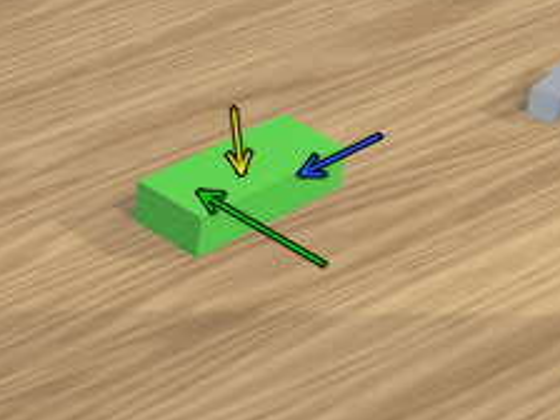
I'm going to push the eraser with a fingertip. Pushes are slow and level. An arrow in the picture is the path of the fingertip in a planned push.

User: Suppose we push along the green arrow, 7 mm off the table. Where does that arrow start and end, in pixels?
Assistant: From (323, 264) to (200, 192)

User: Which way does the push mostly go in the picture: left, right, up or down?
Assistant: left

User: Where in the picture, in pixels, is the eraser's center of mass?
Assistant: (241, 183)

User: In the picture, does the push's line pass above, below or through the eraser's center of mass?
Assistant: Below it

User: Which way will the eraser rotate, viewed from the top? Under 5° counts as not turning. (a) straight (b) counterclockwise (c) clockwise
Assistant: c
